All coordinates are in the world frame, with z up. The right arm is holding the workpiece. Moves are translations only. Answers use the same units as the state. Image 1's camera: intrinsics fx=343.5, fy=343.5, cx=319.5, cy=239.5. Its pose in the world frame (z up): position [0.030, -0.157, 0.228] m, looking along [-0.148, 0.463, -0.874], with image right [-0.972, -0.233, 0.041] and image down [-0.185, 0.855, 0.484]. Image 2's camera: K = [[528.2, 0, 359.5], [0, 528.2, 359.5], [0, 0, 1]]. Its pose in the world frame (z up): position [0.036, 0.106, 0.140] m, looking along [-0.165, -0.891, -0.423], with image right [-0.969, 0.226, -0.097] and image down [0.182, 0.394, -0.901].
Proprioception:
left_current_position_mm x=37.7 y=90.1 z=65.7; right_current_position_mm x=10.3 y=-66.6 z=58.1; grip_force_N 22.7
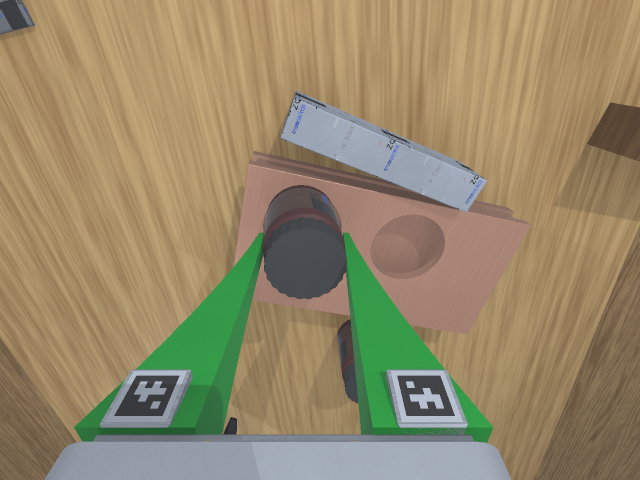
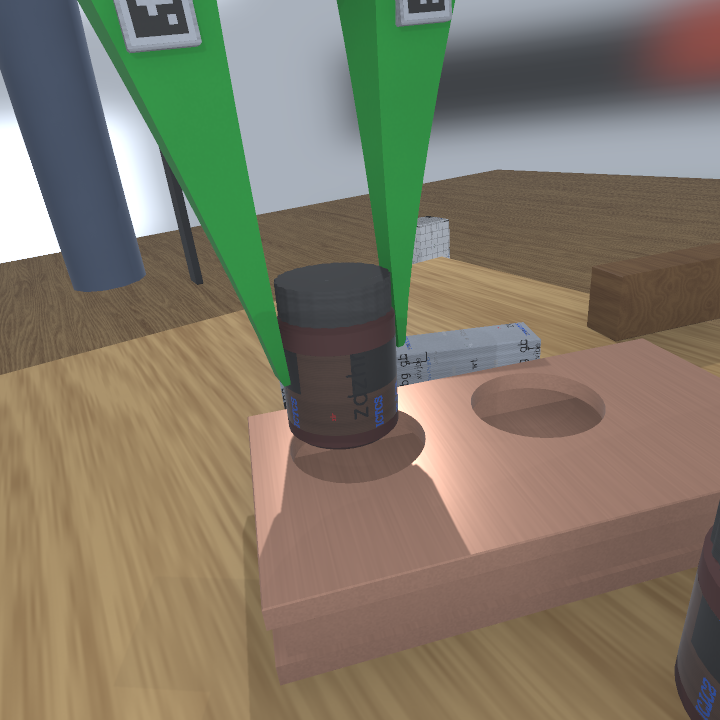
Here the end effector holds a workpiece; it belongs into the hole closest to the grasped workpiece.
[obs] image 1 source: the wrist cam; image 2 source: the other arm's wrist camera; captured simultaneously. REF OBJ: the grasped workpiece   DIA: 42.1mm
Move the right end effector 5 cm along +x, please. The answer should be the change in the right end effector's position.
x=50.0 y=0.0 z=0.0
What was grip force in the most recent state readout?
22.7 N
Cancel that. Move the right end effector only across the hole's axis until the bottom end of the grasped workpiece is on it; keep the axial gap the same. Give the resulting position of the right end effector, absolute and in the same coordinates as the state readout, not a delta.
x=7.3 y=-57.2 z=58.1
